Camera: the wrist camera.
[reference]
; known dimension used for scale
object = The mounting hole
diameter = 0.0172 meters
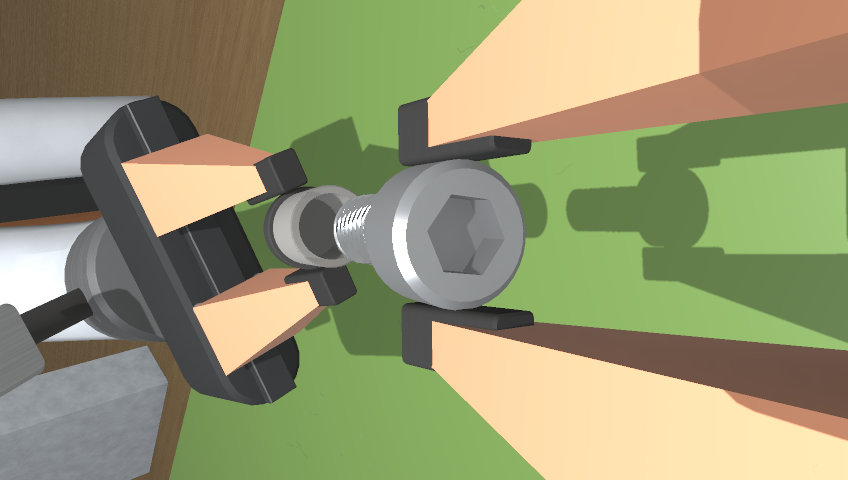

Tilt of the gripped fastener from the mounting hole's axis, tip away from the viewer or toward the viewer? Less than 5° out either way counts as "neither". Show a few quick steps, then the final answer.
Tip at (365, 228)
30 mm back along its center line: (419, 232)
If it were straight, that would be at (414, 226)
The difference has a component of 5.4 px away from the viewer
At about 4.96 px/mm, that's 5.4 / 4.96 = 1.1 mm
Its tail end leans asin(1.1 / 30) = 2° that way, so its tip points toward the viewer
=> neither
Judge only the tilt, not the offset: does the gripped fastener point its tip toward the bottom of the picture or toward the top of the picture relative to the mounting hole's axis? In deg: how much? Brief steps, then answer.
Tip at (365, 228)
30 mm back along its center line: (419, 232)
If it were straight, that would be at (414, 226)
The difference has a component of 6.1 px toward the bottom of the picture
At about 5.36 px/mm, that's 6.1 / 5.36 = 1.1 mm
Its tail end leans asin(1.1 / 30) = 2° that way, so its tip points toward the top of the picture
=> Up, 2°
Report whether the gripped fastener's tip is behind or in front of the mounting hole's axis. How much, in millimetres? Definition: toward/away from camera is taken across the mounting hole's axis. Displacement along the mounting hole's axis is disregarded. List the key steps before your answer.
Tip at (365, 228), mounting hole at (332, 226)
Gap along the axis ≈ 22.1 mm
Pushed straight in, it lands at (339, 230)
Its miss has a component of 6.8 px away from the viewer
Scale that way ≈ 3.76 px/mm
Offset = 6.8 / 3.76 = 1.8 mm
=> Behind, 1.8 mm
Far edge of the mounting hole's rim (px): (363, 224)
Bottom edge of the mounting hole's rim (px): (334, 259)
